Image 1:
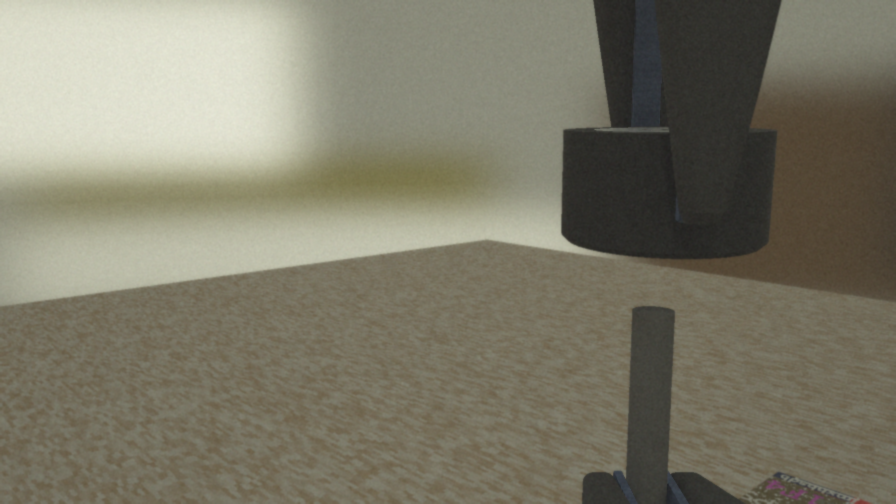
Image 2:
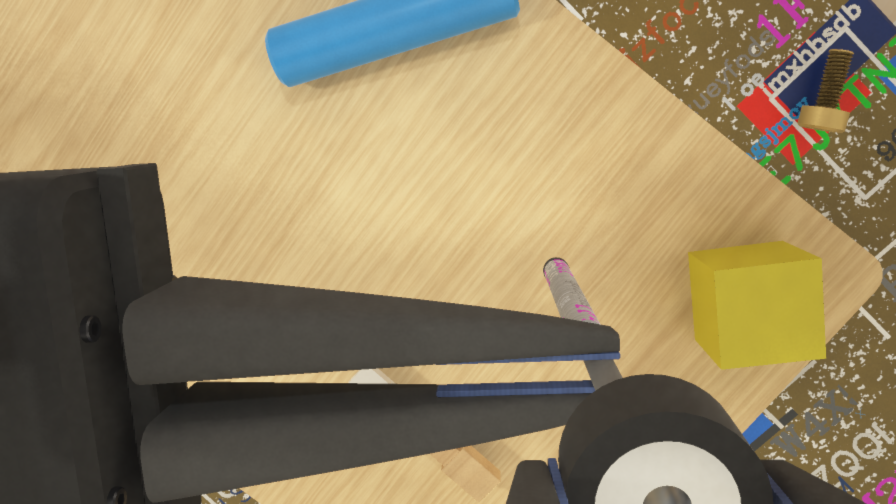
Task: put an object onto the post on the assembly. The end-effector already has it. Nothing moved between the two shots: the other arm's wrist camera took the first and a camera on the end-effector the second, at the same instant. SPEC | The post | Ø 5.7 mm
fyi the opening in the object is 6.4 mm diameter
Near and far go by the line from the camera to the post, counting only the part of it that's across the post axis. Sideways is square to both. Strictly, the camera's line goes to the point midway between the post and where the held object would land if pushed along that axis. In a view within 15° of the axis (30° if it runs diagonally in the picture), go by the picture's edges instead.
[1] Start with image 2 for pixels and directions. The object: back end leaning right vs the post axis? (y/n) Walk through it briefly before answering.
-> Leading end at (647, 457)
10 mm back along its center line: (660, 489)
If it were straight, that would be at (663, 490)
The difference has a component of 2.9 px left
At about 7.31 px/mm, that's 2.9 / 7.31 = 0.4 mm
Its back end leans asin(0.4 / 10) = 2° that way, so its leading end points right
Answer: No
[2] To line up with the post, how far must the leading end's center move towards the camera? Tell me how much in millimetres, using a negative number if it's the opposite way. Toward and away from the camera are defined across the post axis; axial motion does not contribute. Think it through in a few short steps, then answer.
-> Image 2: leading end at (647, 457), post at (628, 425)
Image 1: leading end at (660, 240), post at (653, 310)
Let g be the gap along the axis, d the offset away from image 2's camera, and s the offset to the right in image 2
s ≈ 0.6 mm
In image 2 it looks 5.3 mm out along the axis: 0.44 g + 0.9 d - 0.01 s = 5.3
In image 1 it looks 9.6 mm out along the axis: 0.98 g + 0.14 d + 0.17 s = 9.6
Solving: g = 9.5 mm, d = 1.2 mm
Answer: 1.2
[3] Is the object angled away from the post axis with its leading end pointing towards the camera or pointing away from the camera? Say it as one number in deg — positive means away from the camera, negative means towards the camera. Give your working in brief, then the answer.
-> If it were straight, the object would be seen about 29° from end-on
It's seen about 27° from end-on
Its back end leans 29 - 27 = 2° towards the camera, so its leading end points away from the camera
Answer: 2
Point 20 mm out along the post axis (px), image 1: (659, 163)
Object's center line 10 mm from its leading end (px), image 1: (664, 166)
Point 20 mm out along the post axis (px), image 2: (656, 486)
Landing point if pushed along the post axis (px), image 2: (635, 430)
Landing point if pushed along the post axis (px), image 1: (657, 308)
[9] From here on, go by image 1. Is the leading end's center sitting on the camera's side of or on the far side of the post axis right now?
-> Far side
